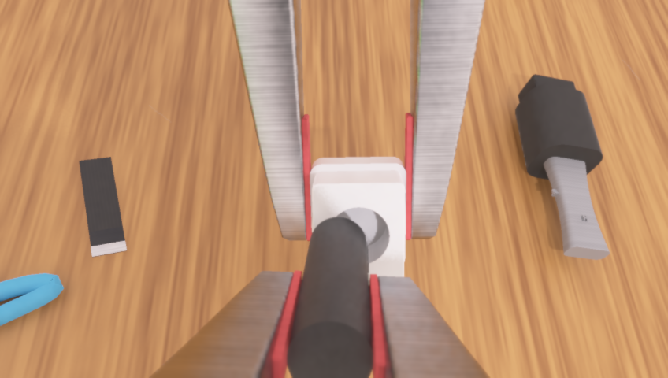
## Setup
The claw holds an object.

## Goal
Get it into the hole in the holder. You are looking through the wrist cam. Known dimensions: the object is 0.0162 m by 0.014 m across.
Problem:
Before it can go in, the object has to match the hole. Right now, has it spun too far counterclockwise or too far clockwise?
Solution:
clockwise
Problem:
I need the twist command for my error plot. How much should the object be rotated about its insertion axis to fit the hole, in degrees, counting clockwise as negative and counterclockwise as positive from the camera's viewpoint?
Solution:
3°
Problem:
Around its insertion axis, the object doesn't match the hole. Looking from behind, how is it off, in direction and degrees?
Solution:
Clockwise by 3°
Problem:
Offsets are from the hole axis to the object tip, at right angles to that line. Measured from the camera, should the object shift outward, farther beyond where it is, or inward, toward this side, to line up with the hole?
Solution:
Inward
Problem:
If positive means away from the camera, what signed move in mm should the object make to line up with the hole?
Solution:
-2 mm
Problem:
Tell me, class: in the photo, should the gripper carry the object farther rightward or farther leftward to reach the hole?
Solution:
It should carry it farther rightward.
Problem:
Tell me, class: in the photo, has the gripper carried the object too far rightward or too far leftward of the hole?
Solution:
It has carried it too far leftward.
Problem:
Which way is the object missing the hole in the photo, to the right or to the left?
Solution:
It's missing it to the left.
